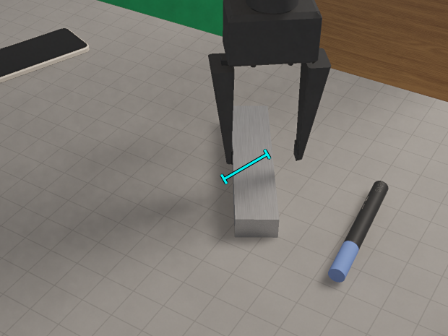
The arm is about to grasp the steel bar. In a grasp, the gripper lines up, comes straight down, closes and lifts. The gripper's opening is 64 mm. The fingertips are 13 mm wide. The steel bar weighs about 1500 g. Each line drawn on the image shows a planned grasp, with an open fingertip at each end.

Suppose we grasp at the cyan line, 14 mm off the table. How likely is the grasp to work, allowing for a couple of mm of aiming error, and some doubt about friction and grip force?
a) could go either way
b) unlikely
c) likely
b
